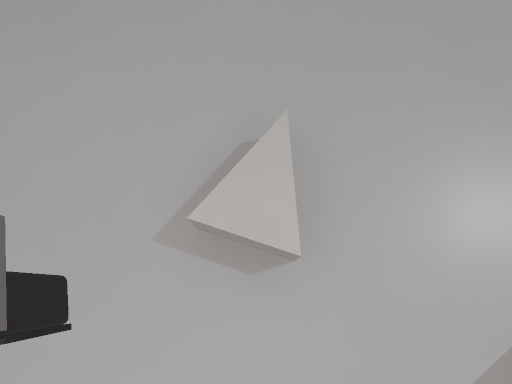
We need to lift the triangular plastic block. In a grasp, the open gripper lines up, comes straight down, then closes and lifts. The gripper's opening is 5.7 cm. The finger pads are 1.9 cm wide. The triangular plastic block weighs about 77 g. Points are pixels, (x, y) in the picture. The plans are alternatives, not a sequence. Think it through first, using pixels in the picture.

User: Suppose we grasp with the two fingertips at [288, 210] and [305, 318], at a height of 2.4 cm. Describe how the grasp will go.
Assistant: Way in: a finger hits the triangular plastic block at [293, 179].
Answer: A finger hits the triangular plastic block on the way in.

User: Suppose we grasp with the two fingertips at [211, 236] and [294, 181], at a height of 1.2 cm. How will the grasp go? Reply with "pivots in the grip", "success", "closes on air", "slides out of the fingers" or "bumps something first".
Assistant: Way in: a finger hits the triangular plastic block at [291, 153].
Answer: bumps something first
